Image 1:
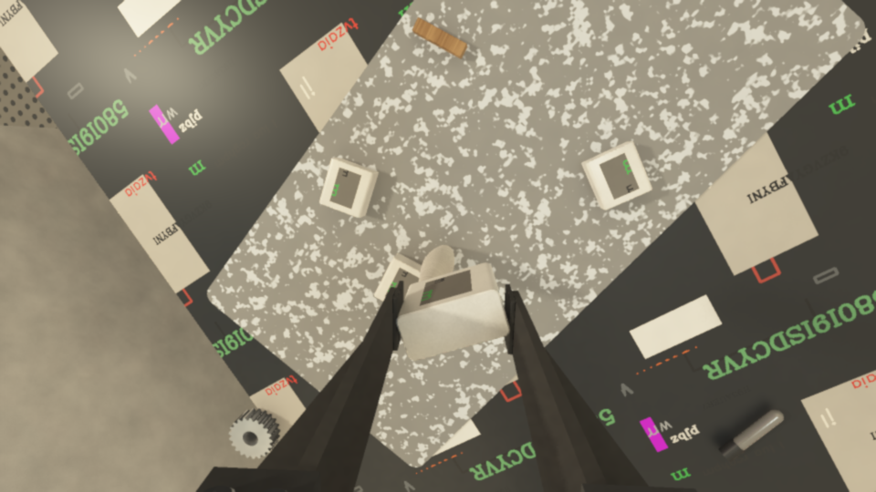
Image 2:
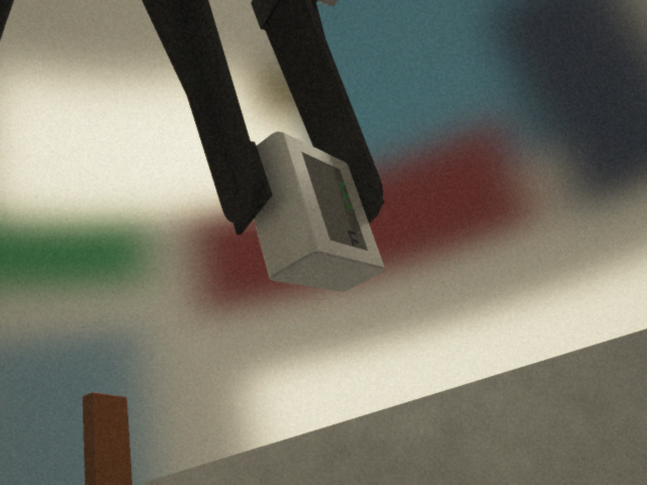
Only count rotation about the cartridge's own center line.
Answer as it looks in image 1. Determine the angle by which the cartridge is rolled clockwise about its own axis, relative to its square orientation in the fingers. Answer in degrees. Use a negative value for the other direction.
-19
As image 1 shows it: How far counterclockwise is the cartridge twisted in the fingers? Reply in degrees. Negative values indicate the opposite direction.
+19
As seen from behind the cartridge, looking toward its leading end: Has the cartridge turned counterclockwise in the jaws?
yes
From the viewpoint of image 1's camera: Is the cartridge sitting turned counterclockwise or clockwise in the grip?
counterclockwise
